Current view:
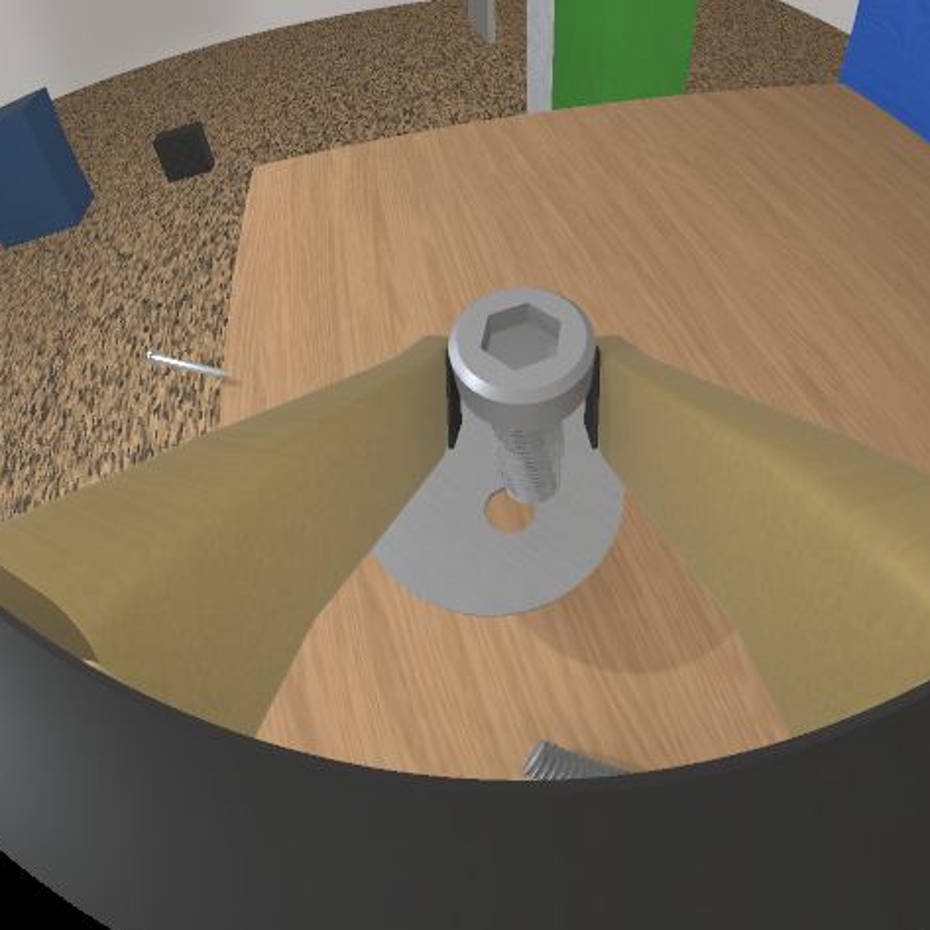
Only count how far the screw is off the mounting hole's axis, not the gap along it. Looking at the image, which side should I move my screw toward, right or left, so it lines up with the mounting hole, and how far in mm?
Left, 8.2 mm

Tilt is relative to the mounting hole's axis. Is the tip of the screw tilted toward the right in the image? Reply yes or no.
yes
